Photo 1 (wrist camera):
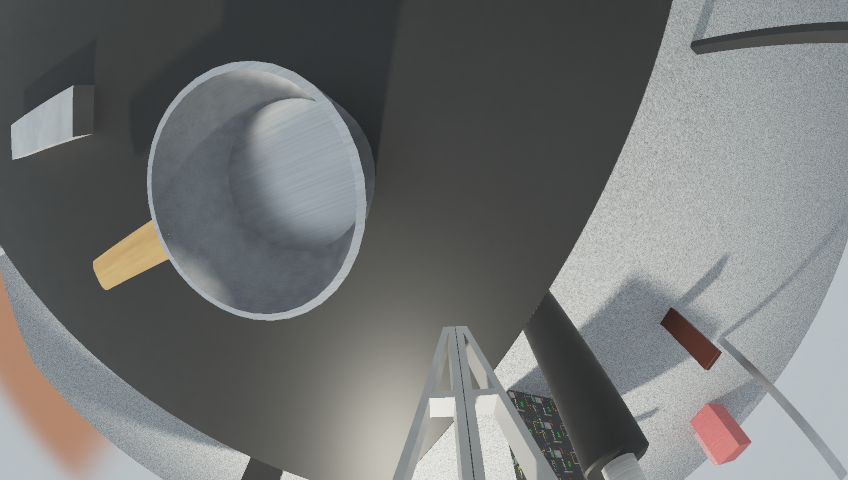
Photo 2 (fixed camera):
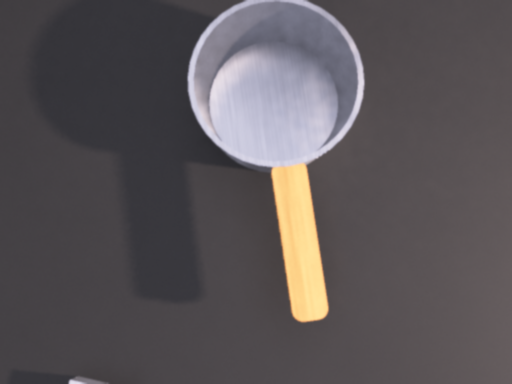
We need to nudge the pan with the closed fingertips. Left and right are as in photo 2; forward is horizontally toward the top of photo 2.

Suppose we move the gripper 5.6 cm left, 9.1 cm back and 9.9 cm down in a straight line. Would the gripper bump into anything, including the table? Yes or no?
No
